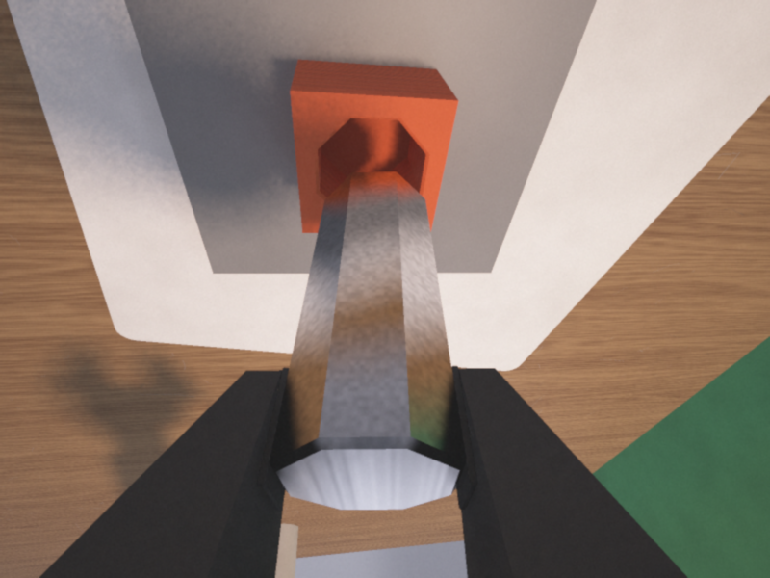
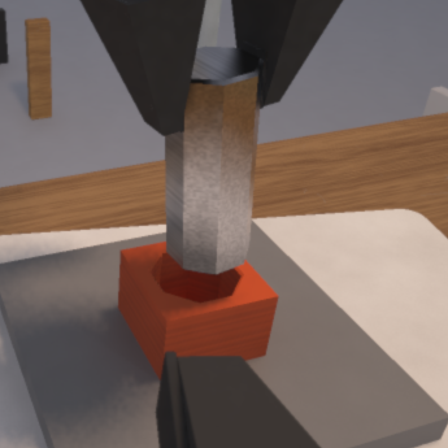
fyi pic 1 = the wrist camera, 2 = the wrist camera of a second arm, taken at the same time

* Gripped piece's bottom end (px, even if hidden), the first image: [375, 215]
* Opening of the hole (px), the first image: [371, 174]
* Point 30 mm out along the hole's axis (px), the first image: [379, 226]
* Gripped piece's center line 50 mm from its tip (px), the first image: [372, 340]
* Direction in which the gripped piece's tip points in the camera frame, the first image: [0.00, -0.70, 0.71]
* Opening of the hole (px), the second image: [195, 272]
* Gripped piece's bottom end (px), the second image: [207, 250]
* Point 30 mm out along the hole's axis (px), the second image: [203, 212]
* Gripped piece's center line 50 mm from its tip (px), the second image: [211, 140]
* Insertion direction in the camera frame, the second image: [0.00, 0.84, 0.54]
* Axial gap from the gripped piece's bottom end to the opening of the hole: 15.4 mm
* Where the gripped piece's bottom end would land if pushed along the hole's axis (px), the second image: [203, 280]
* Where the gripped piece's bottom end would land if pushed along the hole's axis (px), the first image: [372, 190]

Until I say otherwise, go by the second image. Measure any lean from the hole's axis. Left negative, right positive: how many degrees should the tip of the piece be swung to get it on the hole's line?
-5°

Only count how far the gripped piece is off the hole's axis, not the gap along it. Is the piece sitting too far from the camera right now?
No

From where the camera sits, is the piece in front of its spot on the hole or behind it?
in front

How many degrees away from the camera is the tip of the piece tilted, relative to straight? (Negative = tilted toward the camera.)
3°

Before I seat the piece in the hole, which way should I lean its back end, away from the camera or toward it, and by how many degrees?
Away from the camera, by 3 degrees.

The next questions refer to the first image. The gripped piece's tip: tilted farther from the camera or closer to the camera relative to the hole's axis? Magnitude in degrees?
Farther, 1°
